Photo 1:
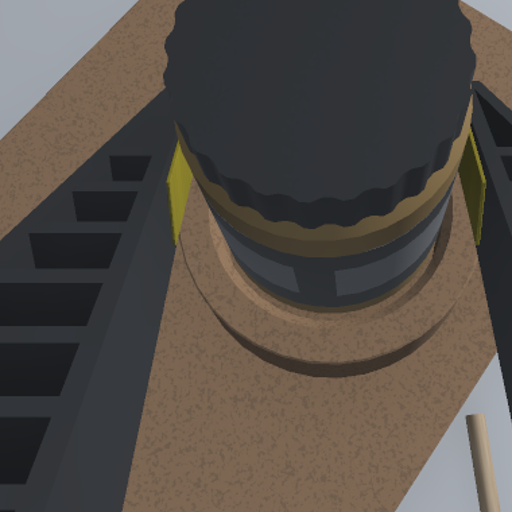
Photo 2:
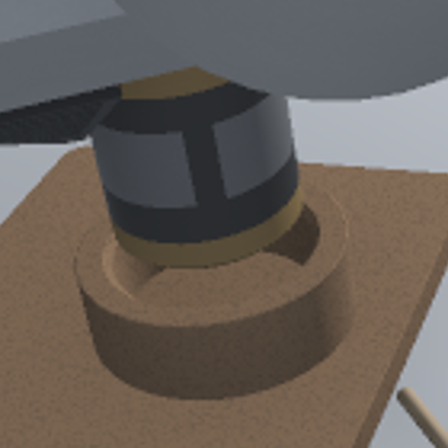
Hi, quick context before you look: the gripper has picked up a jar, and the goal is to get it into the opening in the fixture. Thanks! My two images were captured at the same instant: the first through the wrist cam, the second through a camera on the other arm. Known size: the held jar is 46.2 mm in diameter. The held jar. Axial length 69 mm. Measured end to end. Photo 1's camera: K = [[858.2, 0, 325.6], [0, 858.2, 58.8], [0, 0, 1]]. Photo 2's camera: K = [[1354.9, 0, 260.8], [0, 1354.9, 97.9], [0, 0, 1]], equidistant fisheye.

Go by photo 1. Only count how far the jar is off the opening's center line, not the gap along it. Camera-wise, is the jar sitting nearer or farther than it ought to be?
nearer

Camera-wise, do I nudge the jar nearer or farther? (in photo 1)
farther

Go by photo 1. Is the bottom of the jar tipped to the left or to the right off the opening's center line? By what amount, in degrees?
1° right
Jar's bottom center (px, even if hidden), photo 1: [331, 203]
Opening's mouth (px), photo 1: [330, 202]
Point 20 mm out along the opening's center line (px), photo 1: [329, 172]
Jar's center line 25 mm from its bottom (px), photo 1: [328, 161]
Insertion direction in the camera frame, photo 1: [0.02, 0.46, 0.89]
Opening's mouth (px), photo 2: [210, 241]
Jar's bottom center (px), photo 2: [209, 218]
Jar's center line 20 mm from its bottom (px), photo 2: [194, 146]
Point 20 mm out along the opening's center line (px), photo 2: [197, 172]
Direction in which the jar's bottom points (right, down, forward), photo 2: [0.15, 0.87, 0.46]
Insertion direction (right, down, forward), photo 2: [0.13, 0.88, 0.46]
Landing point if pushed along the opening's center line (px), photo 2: [214, 247]
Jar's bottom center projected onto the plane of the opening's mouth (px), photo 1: [331, 215]

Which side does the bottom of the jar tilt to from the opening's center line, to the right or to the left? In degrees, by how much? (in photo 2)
1° right
